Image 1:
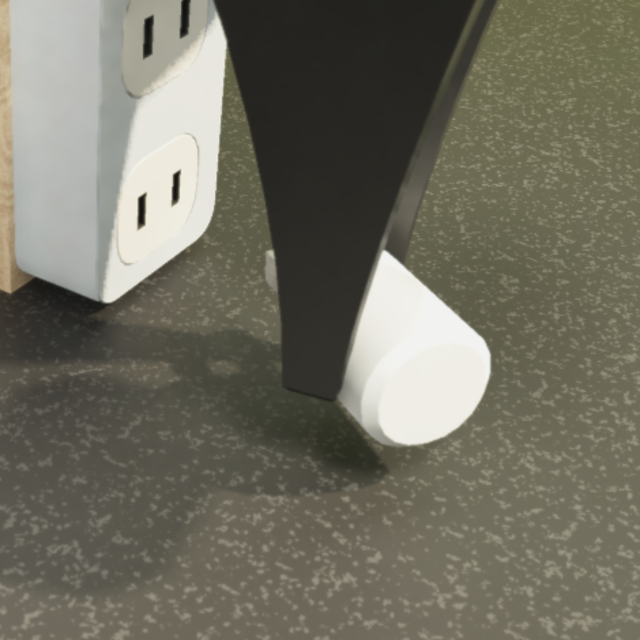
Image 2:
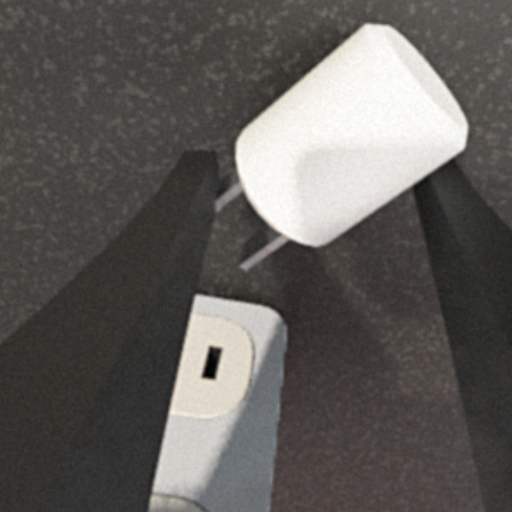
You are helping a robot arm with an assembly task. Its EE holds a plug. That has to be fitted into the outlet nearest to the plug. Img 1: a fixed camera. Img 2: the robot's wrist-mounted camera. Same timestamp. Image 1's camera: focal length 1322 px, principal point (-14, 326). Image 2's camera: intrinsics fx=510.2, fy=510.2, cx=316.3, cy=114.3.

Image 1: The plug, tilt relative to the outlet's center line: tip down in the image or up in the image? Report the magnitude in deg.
up, 17 degrees
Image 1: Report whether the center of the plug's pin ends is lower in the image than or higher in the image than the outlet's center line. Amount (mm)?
lower, 1.9 mm
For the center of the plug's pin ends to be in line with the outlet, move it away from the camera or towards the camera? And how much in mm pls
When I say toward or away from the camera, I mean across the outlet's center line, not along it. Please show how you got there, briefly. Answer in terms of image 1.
Image 1: tip at (299, 257), outlet at (159, 199)
Image 2: tip at (217, 237), outlet at (182, 357)
Let g be the gap along the axis, d the offset away from image 1's camera, and s the offset downward in image 1
s ≈ 1.9 mm
In image 1 it looks 28.9 mm out along the axis: 0.88 g + 0.47 d = 28.9
In image 2 it looks 3.6 mm across the axis (right is positive): -0.75 d + 0.66 s = 3.6
Solving: g = 34.5 mm, d = -3.1 mm
Final answer: away, 3.1 mm
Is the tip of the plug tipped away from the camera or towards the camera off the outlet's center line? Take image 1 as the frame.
away
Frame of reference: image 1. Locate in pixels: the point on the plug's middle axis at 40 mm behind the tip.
(408, 369)
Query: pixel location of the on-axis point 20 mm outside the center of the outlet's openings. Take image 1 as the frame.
(243, 228)
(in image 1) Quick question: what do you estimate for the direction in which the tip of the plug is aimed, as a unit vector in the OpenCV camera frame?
[-0.26, -0.51, 0.82]
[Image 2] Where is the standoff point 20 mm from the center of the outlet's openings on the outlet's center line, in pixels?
(190, 290)
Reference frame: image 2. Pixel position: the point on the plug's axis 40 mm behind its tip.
(387, 106)
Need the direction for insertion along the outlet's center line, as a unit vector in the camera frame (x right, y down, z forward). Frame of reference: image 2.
[-0.20, 0.87, 0.45]
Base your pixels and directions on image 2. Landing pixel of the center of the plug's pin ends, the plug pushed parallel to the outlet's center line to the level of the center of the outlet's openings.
(199, 360)
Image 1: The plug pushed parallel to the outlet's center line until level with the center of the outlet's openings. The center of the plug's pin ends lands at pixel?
(149, 206)
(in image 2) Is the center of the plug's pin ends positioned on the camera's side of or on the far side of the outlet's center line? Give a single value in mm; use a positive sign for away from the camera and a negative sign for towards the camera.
-0.6
